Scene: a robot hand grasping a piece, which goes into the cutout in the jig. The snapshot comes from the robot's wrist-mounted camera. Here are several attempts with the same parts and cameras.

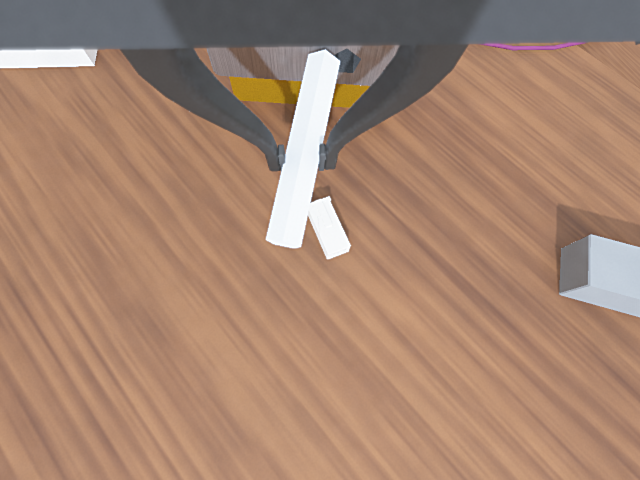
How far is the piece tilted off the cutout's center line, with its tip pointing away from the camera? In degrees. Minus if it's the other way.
-10
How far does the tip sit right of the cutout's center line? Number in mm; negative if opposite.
-9
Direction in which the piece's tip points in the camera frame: [0.20, -0.97, 0.17]

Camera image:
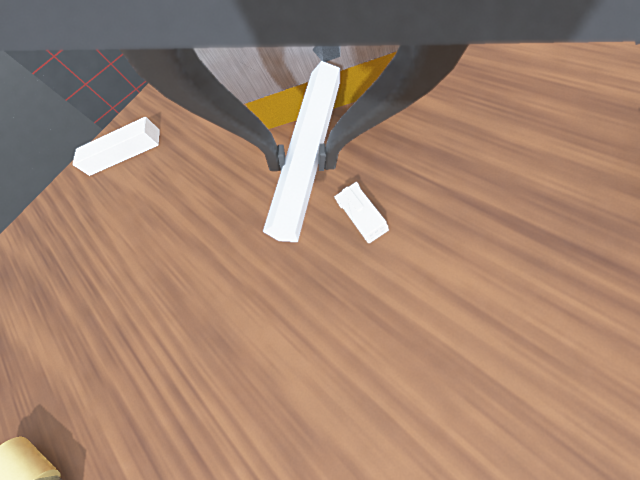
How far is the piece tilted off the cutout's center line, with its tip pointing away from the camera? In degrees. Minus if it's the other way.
-4
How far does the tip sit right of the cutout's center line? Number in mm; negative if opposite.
-1
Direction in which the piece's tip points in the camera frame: [0.22, -0.91, 0.36]

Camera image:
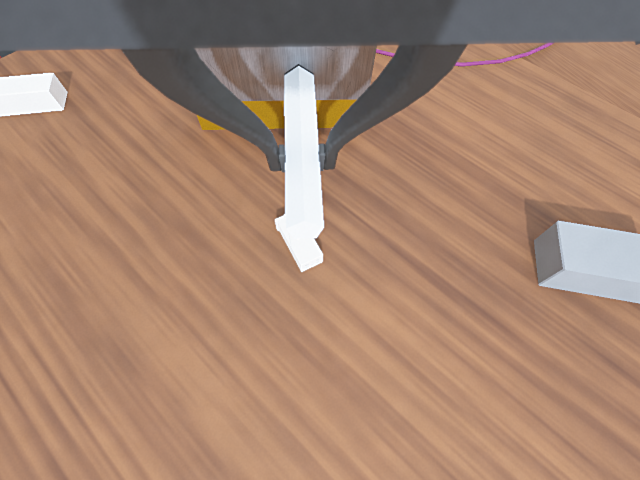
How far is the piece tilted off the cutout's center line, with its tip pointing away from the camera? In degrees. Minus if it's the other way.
0
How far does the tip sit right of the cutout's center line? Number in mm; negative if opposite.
0
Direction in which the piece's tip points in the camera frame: [-0.05, -0.89, 0.46]

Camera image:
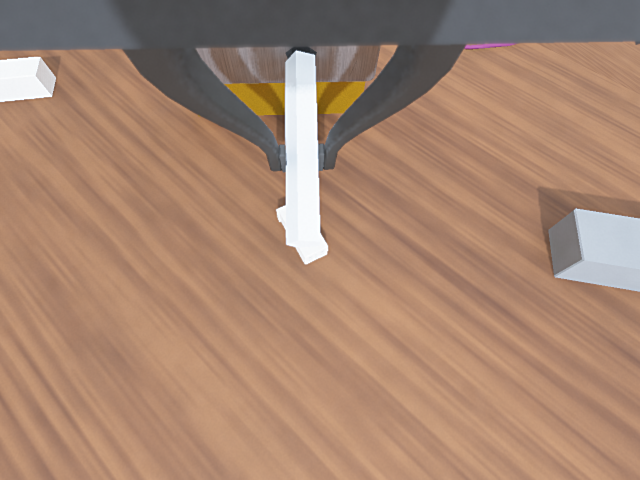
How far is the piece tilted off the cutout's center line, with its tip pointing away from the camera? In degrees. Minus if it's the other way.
-14
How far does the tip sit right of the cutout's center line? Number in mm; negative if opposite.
0
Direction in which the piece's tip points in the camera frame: [-0.03, -0.98, 0.22]

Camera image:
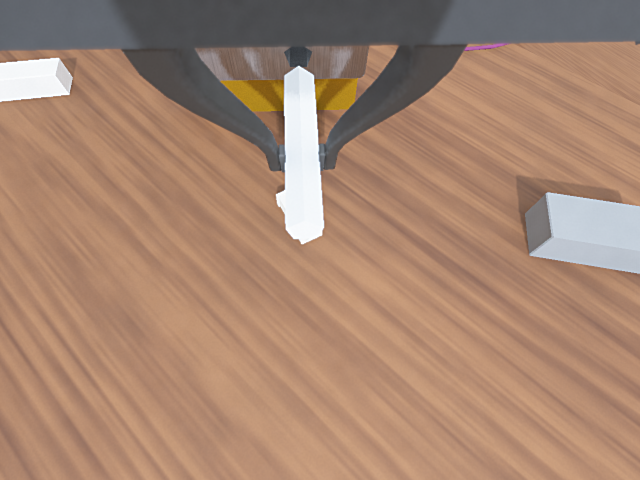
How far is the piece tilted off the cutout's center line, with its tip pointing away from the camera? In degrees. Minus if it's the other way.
0
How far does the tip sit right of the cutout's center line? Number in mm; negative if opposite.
0
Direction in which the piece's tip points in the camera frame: [-0.05, -0.89, 0.46]

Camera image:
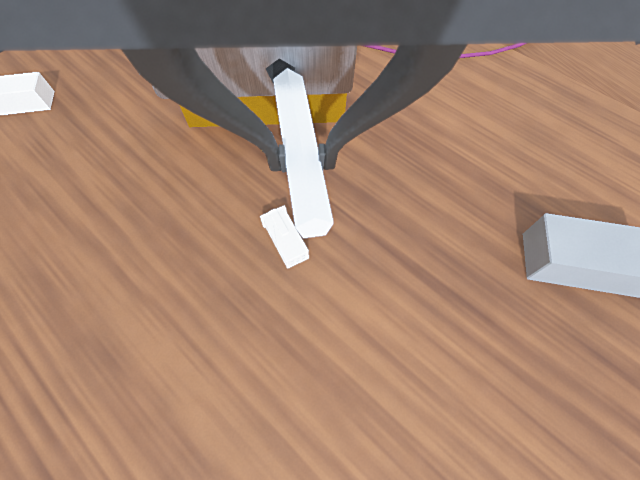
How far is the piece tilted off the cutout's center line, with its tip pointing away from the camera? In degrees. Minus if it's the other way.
2
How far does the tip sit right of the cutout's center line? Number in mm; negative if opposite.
3
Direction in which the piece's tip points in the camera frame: [-0.16, -0.87, 0.47]
